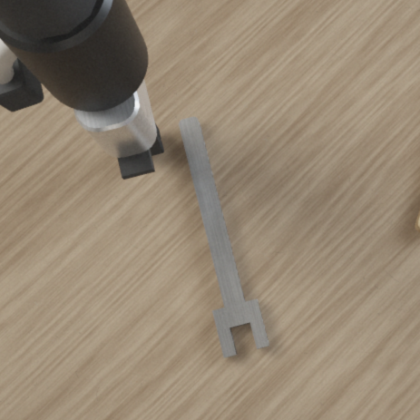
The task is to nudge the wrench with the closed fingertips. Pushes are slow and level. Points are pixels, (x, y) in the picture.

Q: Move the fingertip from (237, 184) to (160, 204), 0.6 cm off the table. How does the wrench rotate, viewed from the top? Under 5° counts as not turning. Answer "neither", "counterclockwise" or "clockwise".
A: counterclockwise
